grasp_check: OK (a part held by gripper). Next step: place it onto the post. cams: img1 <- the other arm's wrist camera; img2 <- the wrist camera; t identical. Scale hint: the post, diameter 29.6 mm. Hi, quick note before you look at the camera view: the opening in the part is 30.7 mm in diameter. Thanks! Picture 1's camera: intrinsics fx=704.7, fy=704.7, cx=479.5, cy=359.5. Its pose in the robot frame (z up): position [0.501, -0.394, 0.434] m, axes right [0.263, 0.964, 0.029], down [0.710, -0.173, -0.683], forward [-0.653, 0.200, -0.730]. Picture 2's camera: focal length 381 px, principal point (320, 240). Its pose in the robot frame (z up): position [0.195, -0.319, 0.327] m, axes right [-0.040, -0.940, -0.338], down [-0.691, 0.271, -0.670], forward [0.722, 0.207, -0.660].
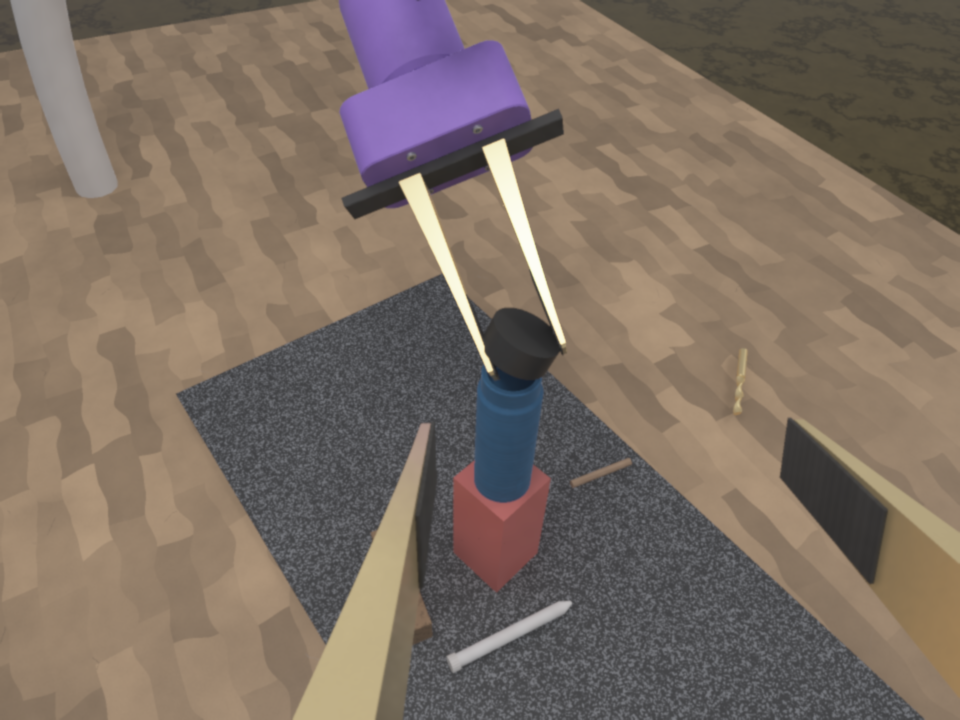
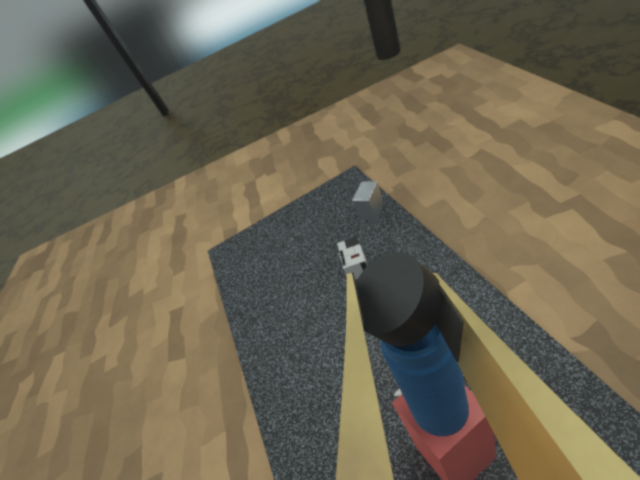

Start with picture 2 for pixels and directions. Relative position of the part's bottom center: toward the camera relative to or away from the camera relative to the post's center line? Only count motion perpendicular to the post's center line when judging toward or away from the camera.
Away

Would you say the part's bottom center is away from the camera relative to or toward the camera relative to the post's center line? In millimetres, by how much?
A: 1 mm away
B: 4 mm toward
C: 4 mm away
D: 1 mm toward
A

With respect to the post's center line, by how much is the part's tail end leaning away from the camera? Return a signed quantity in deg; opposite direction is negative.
0

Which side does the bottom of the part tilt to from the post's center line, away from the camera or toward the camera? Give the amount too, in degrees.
0°

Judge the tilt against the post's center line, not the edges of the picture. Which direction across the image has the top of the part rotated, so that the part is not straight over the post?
Left

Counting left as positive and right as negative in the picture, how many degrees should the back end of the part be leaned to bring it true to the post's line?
-24°
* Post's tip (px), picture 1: (512, 372)
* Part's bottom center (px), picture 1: (514, 354)
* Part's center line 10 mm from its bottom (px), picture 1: (523, 338)
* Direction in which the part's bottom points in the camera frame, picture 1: [-0.41, 0.72, 0.56]
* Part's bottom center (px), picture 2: (405, 305)
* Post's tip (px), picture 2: (411, 325)
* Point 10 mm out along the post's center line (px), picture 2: (407, 313)
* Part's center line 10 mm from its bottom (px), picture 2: (390, 295)
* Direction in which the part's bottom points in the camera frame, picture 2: [0.69, 0.48, 0.55]
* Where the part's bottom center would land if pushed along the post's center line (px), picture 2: (411, 323)
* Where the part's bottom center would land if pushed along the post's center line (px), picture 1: (512, 374)
